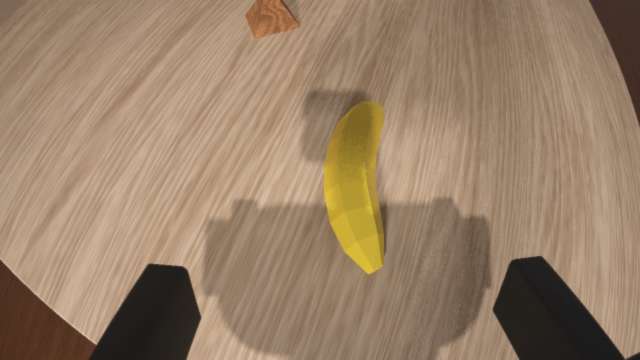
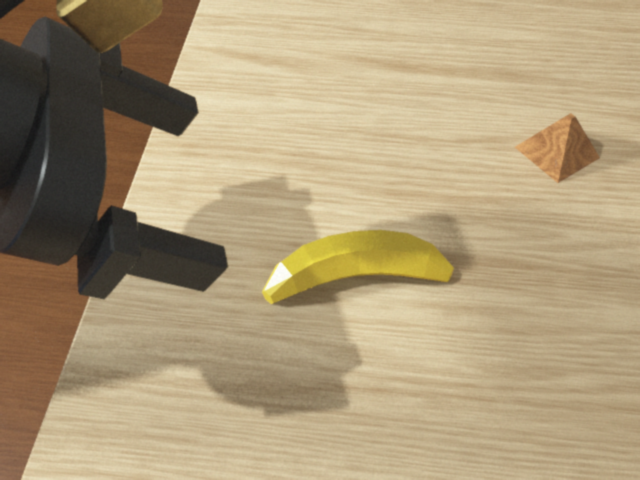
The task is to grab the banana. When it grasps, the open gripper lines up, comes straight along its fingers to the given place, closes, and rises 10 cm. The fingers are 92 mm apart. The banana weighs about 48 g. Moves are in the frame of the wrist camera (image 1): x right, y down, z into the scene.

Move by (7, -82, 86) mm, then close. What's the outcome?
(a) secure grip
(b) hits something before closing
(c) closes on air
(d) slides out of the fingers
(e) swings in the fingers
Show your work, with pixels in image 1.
Open fingertips: (265, 90) and (430, 92)
Their height above the table: 48 mm
Way in: clear.
Between the pads: nothing. They close 18 mm to the side of it.
Answer: c
